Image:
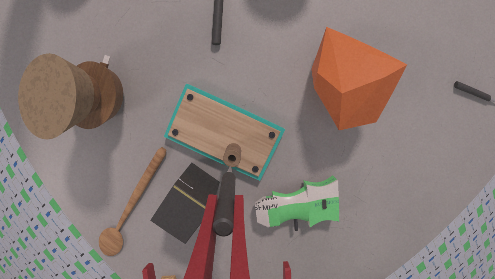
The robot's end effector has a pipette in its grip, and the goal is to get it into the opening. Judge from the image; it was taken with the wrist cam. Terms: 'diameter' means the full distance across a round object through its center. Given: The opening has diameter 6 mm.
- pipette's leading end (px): (230, 166)
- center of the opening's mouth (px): (231, 158)
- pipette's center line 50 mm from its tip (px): (227, 191)
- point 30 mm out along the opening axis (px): (229, 169)
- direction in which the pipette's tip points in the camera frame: [-0.03, -0.16, 0.99]
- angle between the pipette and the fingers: 16°
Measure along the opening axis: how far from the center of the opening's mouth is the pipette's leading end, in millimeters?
Hard to tell from nearly end-on: roughly 2 to 22 mm. A side view would help.
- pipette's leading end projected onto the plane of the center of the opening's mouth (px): (231, 163)
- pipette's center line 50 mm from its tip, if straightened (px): (224, 191)
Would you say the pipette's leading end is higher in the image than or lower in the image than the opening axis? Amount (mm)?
lower, 3.8 mm
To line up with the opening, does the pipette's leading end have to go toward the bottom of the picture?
no
